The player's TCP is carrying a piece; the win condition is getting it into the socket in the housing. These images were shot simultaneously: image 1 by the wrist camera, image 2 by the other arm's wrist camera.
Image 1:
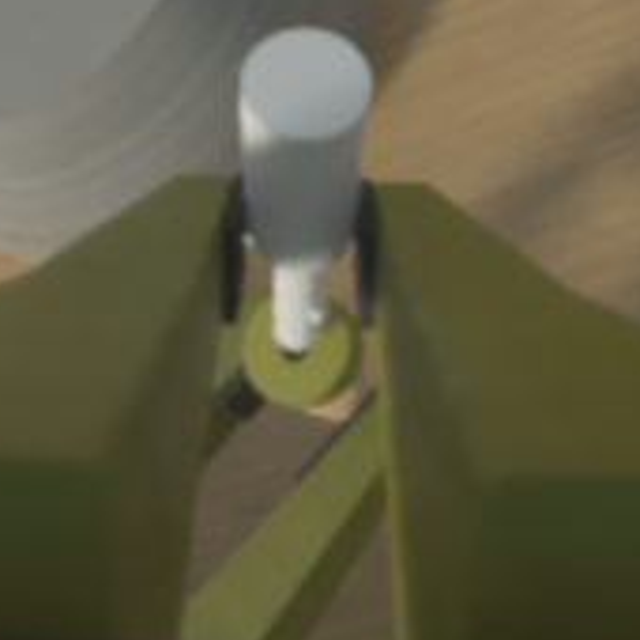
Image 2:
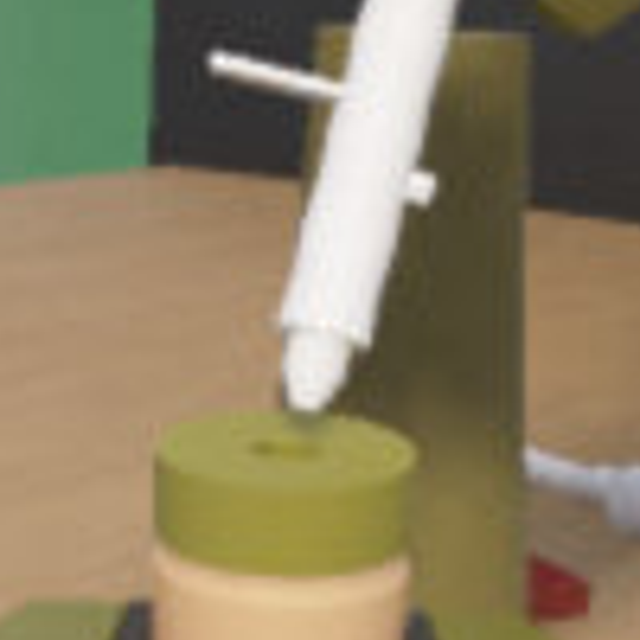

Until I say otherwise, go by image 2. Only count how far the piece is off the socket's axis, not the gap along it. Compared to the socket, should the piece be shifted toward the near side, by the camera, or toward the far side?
Toward the near side, 1.2 mm.

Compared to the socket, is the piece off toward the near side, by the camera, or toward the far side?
Toward the far side, 1.2 mm.

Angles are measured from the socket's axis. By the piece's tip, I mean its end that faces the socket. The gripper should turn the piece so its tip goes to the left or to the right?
So the tip goes to the right.

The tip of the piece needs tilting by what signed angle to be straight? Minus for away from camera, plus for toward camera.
-26°

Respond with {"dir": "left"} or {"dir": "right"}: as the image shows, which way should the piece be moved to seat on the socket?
{"dir": "left"}

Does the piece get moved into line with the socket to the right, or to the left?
left
